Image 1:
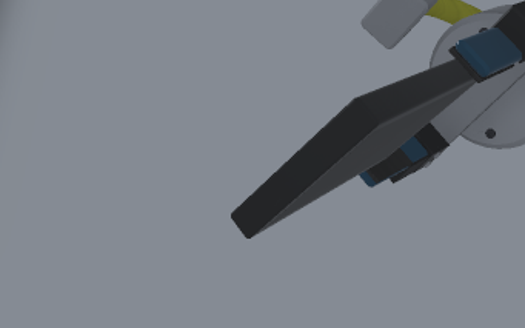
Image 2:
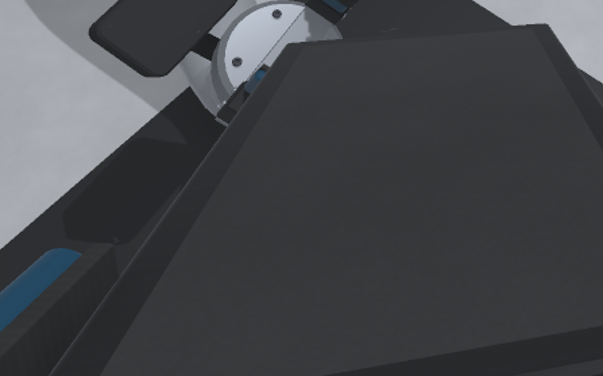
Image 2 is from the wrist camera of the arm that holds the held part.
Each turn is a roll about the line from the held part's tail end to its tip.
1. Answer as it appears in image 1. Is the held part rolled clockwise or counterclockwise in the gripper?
Clockwise
